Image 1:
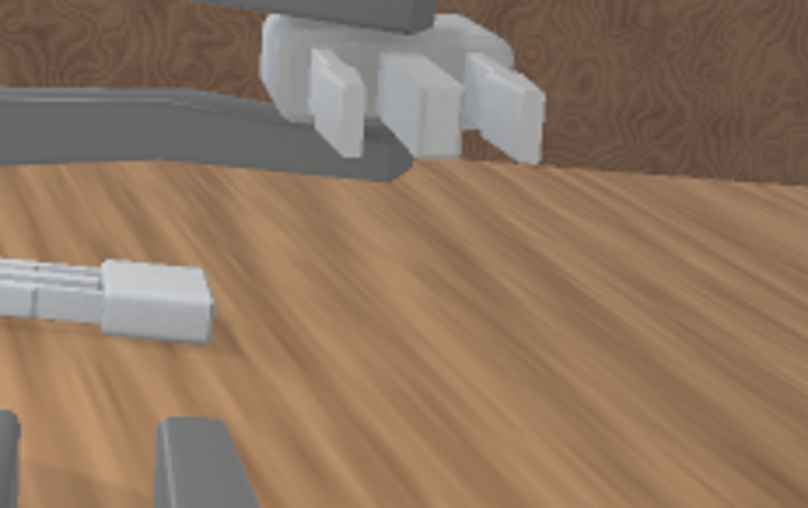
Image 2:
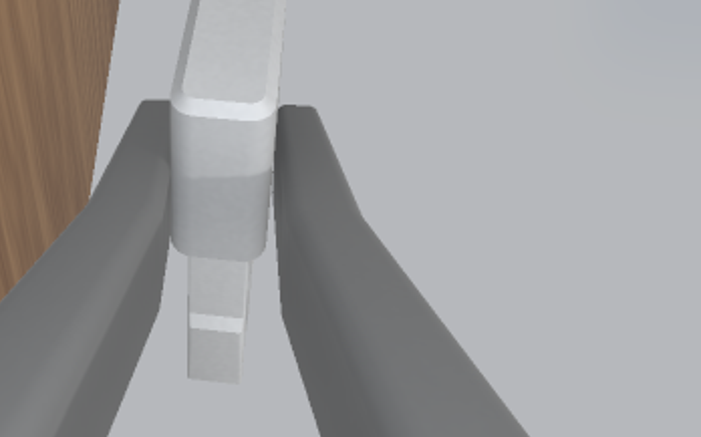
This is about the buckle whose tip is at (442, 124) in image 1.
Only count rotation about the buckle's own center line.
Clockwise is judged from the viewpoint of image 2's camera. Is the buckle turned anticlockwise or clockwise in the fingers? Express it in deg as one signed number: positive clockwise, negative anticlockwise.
4
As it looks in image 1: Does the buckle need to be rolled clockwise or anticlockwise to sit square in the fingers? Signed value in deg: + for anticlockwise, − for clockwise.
-4
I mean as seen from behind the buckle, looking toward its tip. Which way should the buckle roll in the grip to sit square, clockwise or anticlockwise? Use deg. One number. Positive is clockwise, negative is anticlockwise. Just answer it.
-4
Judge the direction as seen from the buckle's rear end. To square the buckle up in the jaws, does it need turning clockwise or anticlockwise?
anticlockwise
